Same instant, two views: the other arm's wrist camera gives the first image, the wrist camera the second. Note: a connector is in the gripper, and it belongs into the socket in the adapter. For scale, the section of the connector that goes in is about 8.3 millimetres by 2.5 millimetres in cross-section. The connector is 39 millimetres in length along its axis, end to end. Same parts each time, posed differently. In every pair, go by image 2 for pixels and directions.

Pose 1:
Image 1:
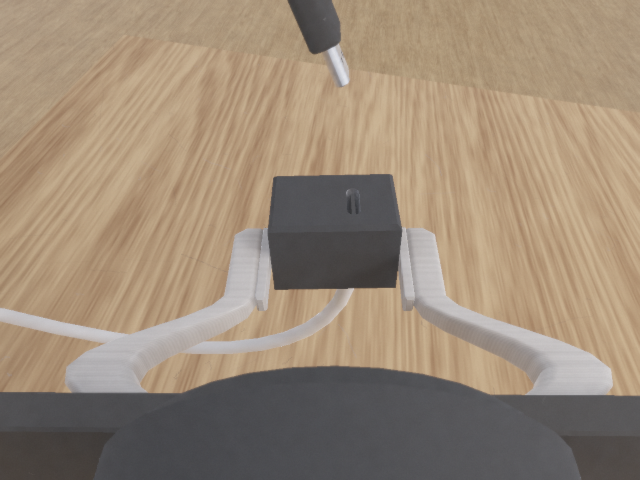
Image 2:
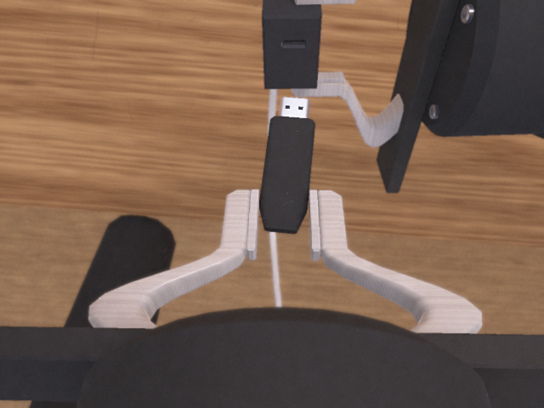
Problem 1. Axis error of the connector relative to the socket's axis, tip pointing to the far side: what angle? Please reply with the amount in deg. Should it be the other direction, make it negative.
-22

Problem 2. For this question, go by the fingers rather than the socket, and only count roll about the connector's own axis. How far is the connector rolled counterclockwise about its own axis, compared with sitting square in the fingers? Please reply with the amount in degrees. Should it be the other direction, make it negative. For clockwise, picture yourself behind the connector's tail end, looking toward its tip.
1

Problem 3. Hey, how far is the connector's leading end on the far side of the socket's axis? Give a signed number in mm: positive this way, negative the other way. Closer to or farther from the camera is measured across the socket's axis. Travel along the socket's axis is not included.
2.4

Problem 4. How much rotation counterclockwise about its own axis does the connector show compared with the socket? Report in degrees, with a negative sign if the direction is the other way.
0

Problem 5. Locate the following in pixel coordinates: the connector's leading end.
[295, 99]

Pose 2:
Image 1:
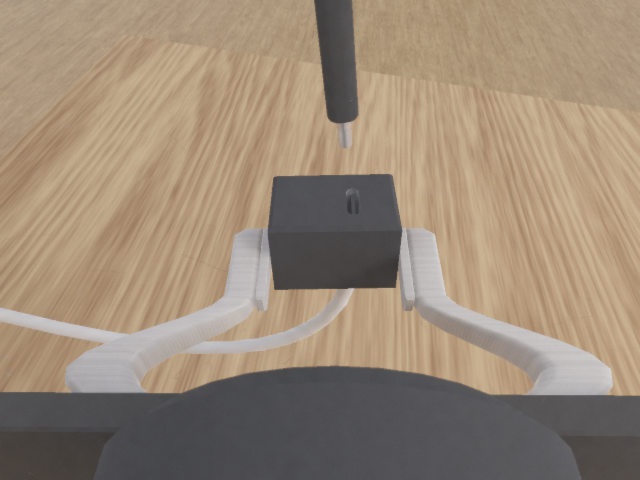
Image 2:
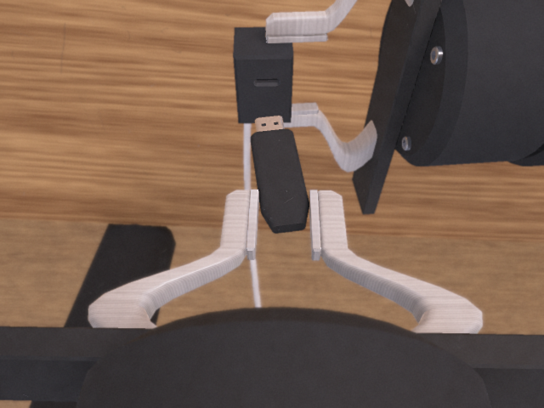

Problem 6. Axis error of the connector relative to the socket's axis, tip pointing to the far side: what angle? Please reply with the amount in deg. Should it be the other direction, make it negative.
-5

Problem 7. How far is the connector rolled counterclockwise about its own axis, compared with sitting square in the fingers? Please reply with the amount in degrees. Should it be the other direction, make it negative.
0

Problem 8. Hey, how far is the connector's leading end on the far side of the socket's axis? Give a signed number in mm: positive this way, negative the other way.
2.0

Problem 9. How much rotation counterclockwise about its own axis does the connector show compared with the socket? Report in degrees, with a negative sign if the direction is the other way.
1

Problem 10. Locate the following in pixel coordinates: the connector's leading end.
[268, 119]
